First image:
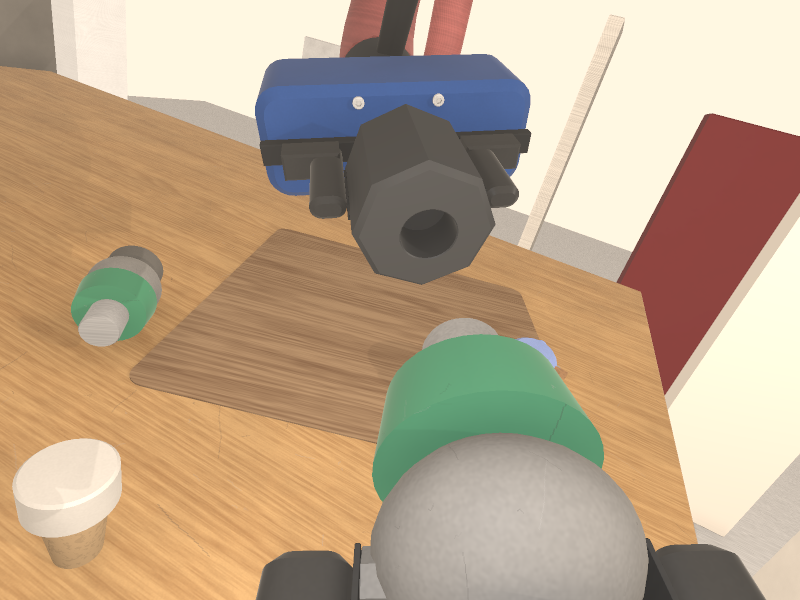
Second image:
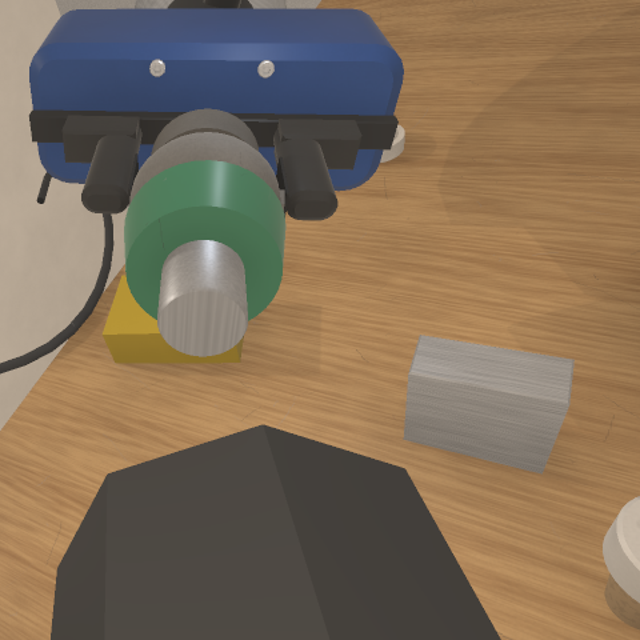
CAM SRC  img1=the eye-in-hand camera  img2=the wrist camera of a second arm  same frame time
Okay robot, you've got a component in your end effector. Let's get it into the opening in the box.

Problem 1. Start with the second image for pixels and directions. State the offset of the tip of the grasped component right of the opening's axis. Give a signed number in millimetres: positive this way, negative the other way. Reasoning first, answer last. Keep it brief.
Tip at [202, 325], opening at [231, 557]
Gap along the axis ≈ 54.2 mm
Pushed straight in, it lands at [251, 538]
Its miss has a component of 23.7 px right
Scale that way ≈ 7.42 px/mm
Offset = 23.7 / 7.42 = 3.2 mm
So: 3.2

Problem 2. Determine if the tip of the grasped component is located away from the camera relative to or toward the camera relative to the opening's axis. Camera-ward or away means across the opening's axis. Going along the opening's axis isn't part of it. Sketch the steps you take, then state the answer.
The second image: tip at [202, 325], opening at [231, 557]
The first image: tip at [461, 348], opening at [429, 235]
Let g be the gap along the axis, d the offset away from the second image's camera, and s the offset to the right in the second image
s ≈ 3.2 mm
In the second image it looks 45.8 mm out along the axis: 0.81 g - 0.59 d + 0.01 s = 45.8
In the first image it looks 28.3 mm out along the axis: 0.59 g + 0.7 d - 0.41 s = 28.3
Solving: g = 54.1 mm, d = -3.3 mm
So: Toward

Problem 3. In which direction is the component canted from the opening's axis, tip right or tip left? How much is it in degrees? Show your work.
Tip at [202, 325]
50 mm back along its center line: [203, 204]
If it were straight, that would be at [180, 231]
The difference has a component of 27.8 px right
At about 3.65 px/mm, that's 27.8 / 3.65 = 7.6 mm
Its back end leans asin(7.6 / 50) = 9° that way, so its tip points left
So: Left, 9°

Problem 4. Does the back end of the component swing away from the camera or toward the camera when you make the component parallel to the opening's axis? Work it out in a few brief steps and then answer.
Tip at [202, 325]
50 mm back along its center line: [203, 204]
If it were straight, that would be at [180, 231]
The difference has a component of 22.3 px toward the camera
At about 3.37 px/mm, that's 22.3 / 3.37 = 6.6 mm
Its back end leans asin(6.6 / 50) = 8° that way, so its tip points away from the camera
So: Away
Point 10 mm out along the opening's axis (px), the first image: [434, 252]
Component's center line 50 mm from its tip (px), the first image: [504, 562]
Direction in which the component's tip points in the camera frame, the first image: [-0.02, -0.55, 0.84]
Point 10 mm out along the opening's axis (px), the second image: [220, 501]
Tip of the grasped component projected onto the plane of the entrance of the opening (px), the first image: [422, 226]

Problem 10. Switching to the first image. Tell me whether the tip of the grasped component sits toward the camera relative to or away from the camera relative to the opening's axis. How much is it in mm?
Toward, 4.5 mm

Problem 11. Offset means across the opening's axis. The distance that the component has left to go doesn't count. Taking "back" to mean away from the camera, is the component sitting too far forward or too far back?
too far forward
